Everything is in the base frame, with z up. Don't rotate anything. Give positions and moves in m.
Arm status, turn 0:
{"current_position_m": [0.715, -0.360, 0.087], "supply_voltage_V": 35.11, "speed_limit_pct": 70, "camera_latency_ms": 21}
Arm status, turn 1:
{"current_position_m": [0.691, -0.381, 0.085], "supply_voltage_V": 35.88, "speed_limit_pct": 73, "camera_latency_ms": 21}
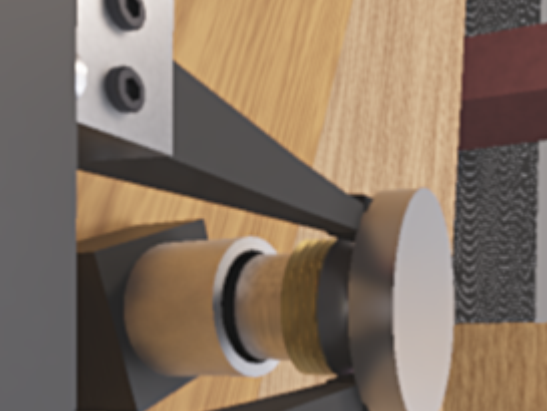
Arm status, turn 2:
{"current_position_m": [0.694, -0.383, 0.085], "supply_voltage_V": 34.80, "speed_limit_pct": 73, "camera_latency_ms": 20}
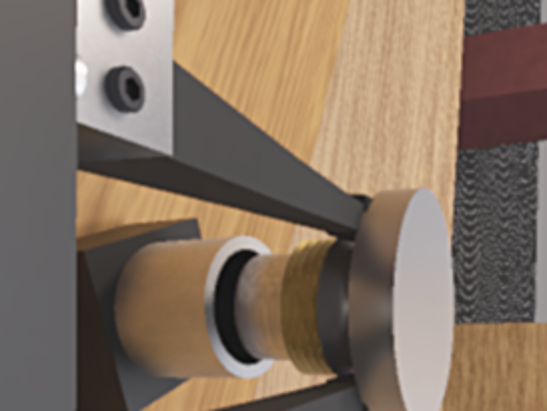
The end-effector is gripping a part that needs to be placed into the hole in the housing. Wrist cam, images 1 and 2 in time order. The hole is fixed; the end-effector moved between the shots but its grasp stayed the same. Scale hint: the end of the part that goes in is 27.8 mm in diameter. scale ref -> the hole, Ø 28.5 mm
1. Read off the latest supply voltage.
34.80 V
